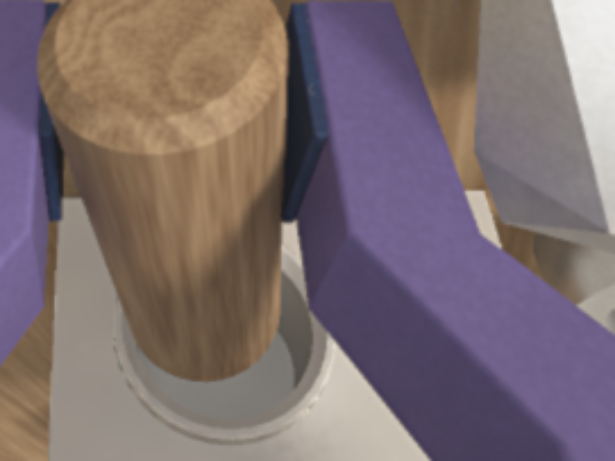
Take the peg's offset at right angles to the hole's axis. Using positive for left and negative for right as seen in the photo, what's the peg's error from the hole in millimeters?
+3 mm
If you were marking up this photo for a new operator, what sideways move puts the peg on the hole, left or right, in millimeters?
Right, 3 mm
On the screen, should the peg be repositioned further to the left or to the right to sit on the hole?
It should be repositioned further to the right.
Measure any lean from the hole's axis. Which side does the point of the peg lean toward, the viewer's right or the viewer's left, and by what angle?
The viewer's right, 6°
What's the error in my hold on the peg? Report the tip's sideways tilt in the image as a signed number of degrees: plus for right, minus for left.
6°
